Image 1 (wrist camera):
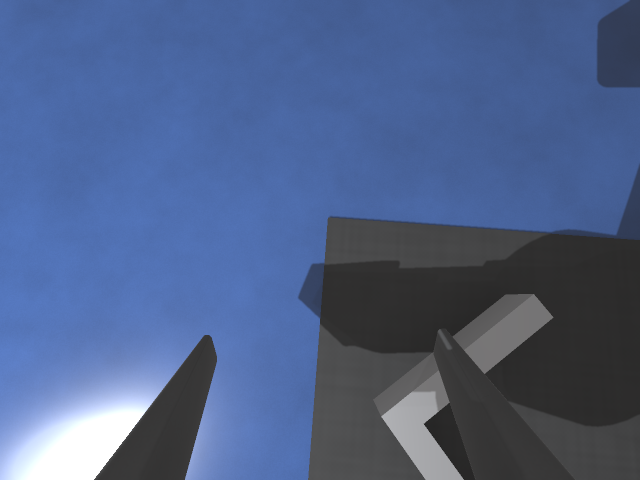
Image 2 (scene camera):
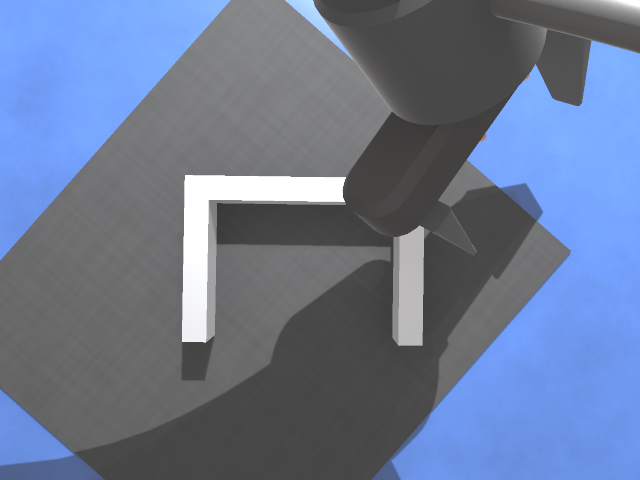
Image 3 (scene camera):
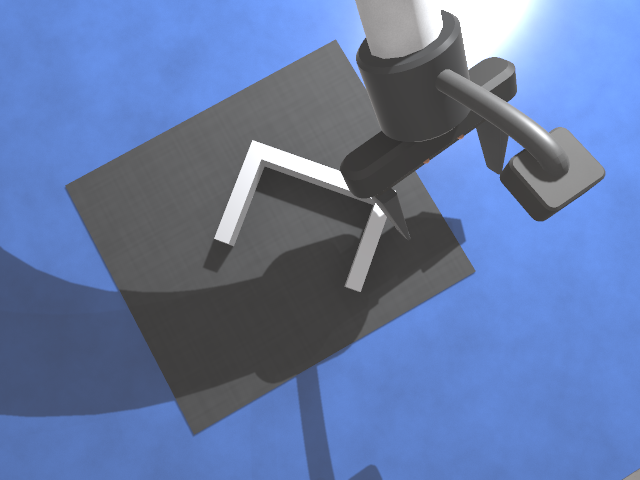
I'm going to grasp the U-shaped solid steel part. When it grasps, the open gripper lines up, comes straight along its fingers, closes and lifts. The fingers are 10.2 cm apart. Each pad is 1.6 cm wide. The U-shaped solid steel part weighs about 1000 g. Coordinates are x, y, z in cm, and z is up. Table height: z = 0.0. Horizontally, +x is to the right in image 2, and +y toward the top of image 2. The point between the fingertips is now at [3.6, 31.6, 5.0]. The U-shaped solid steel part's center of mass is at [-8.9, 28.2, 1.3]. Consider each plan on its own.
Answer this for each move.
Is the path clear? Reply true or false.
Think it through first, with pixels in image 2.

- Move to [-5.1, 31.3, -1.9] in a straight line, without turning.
Path of the gripper's tip: [515, 174] to [357, 192]
Height above the table: 5.0 cm to -1.9 cm
After 3.1 cm, a finger hits the U-shaped solid steel part at [405, 240].
Answer: false

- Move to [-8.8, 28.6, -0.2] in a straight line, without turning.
Path of the gripper's tip: [515, 174] to [306, 228]
Height above the table: 5.0 cm to -0.2 cm
After 12.0 cm, a finger hits the table at [277, 278].
Answer: false

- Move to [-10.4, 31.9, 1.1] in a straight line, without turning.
Path of the gripper's tip: [515, 174] to [281, 178]
Height above the table: 5.0 cm to 1.1 cm
After 13.4 cm, a finger hits the U-shaped solid steel part at [208, 224].
Answer: false
